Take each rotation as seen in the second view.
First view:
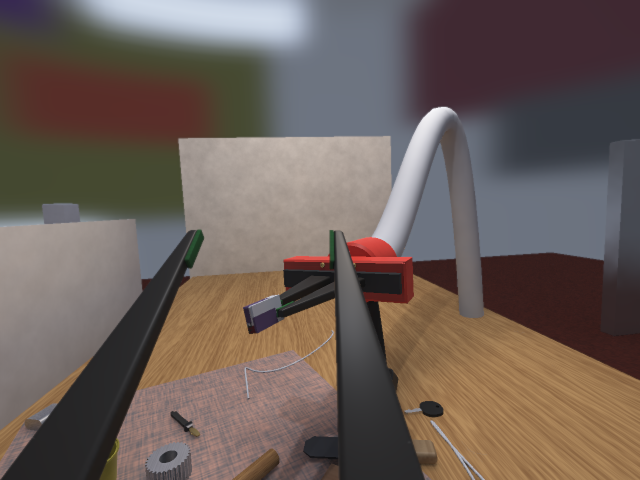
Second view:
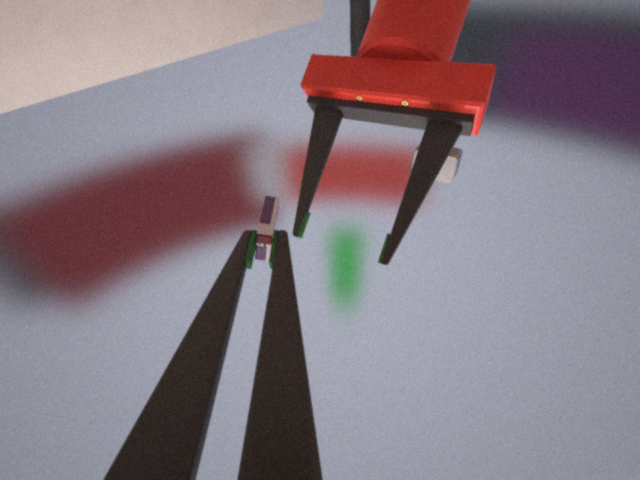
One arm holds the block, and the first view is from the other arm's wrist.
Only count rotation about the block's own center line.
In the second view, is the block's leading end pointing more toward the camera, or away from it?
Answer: away
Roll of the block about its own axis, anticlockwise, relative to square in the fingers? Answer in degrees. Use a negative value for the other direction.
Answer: -11
